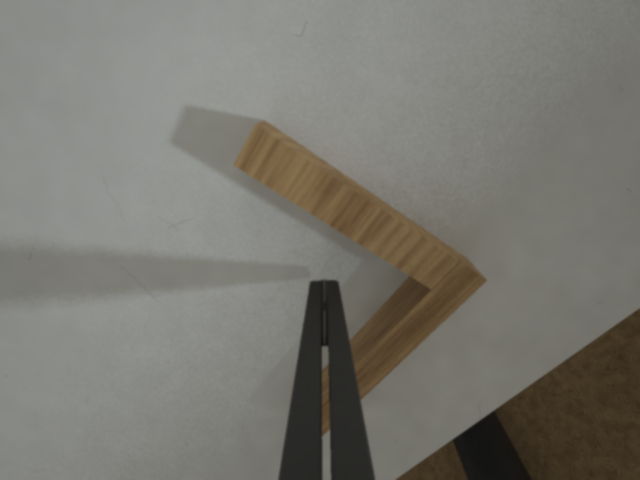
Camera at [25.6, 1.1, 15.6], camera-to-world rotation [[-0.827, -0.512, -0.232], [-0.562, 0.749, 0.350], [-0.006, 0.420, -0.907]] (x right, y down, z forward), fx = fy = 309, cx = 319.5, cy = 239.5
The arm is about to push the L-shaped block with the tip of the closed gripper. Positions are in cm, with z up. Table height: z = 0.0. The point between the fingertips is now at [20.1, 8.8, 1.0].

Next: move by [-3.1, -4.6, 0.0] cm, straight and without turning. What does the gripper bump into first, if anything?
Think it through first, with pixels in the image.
Path of the gripper's tip: [324, 284] to [423, 251]
Height above the table: 1.0 cm to 1.0 cm
After 3.4 cm, a finger hits the L-shaped block at [398, 261].
Answer: The L-shaped block
